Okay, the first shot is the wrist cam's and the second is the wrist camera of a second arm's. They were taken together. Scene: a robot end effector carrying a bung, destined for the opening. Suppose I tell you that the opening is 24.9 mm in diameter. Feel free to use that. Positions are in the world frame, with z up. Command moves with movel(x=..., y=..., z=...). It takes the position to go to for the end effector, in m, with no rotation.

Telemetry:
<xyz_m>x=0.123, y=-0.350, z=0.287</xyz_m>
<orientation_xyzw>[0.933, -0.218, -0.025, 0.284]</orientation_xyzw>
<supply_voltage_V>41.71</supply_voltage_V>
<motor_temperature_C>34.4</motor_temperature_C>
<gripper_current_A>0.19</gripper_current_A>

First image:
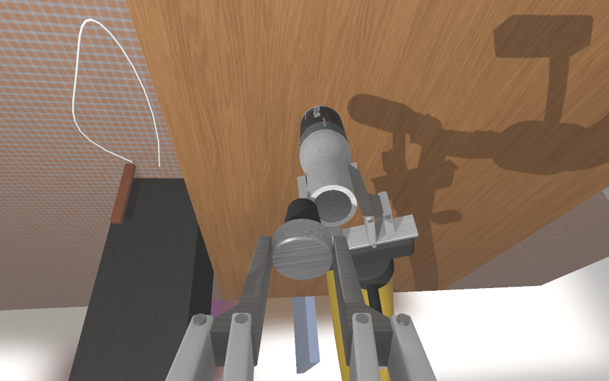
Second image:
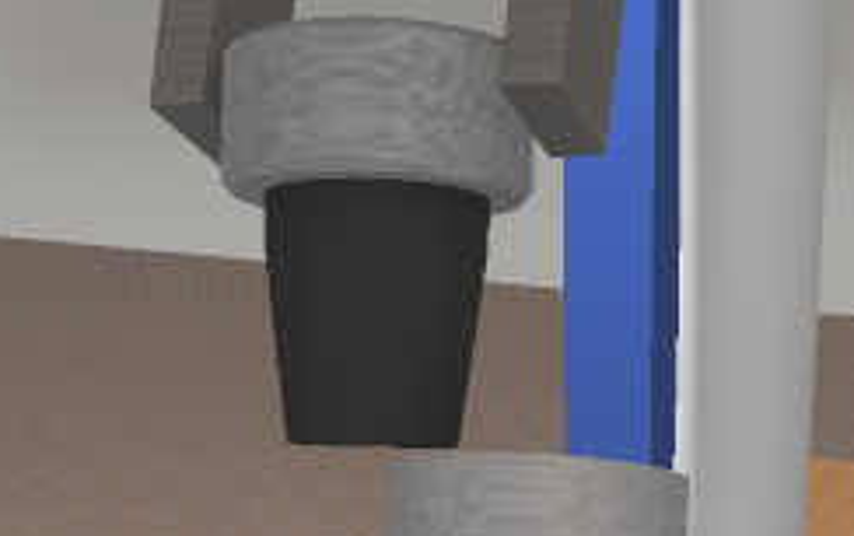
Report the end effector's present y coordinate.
-0.350 m
